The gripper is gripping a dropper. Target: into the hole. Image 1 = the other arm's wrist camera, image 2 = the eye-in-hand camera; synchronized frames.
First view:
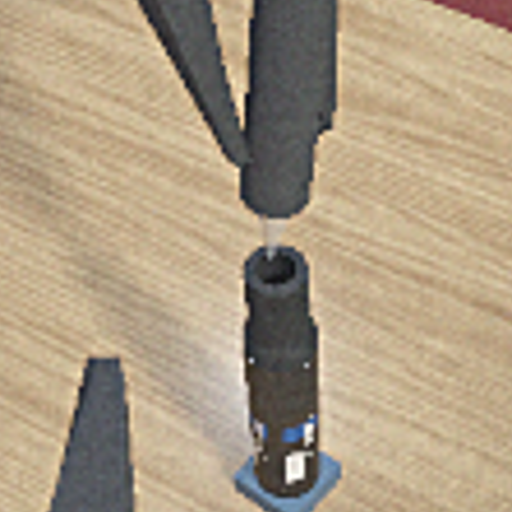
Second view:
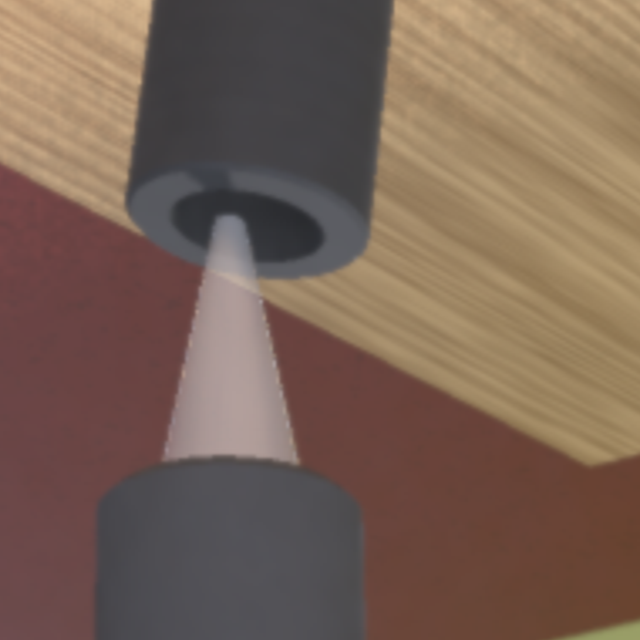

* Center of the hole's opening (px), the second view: (247, 227)
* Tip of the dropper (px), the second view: (230, 222)
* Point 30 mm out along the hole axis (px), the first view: (270, 182)
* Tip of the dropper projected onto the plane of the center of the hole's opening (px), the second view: (232, 203)
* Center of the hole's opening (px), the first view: (275, 268)
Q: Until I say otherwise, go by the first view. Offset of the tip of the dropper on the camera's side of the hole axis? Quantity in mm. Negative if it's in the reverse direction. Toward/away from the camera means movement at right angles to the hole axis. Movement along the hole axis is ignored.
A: -2.9
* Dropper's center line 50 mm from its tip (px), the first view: (284, 94)
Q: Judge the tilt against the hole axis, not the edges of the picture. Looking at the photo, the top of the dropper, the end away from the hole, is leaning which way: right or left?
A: right
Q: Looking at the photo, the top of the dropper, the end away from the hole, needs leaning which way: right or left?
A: left
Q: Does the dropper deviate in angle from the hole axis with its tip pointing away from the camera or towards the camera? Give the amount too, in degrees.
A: Towards, 2.7 deg
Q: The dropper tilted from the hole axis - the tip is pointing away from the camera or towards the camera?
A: Towards
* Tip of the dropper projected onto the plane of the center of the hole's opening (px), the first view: (269, 259)
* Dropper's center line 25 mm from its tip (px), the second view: (231, 574)
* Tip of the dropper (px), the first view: (269, 255)
